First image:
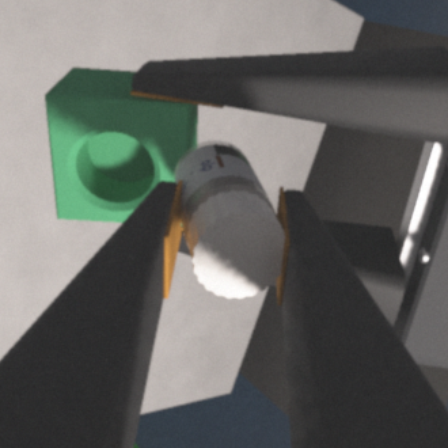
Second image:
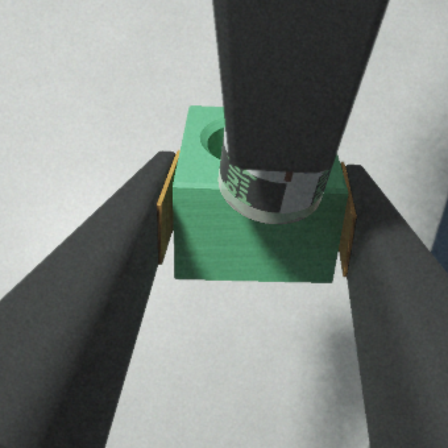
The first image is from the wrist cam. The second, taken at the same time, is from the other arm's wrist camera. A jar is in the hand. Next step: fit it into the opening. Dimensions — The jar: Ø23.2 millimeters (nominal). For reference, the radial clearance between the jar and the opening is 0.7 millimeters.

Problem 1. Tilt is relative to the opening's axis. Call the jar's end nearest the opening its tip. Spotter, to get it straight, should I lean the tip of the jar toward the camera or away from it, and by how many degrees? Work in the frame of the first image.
Toward the camera, 7°

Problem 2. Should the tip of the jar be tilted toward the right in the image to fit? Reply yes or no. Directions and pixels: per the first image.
yes

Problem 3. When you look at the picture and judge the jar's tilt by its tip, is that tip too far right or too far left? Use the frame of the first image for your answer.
The tip is too far left.

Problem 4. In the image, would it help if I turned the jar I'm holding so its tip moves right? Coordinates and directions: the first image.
Yes

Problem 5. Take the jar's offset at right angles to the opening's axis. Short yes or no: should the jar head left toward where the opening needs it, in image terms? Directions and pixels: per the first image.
Yes

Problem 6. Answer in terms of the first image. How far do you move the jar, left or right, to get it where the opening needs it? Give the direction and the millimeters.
29 mm left

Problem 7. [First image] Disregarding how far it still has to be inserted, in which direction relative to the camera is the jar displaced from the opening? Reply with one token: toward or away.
toward
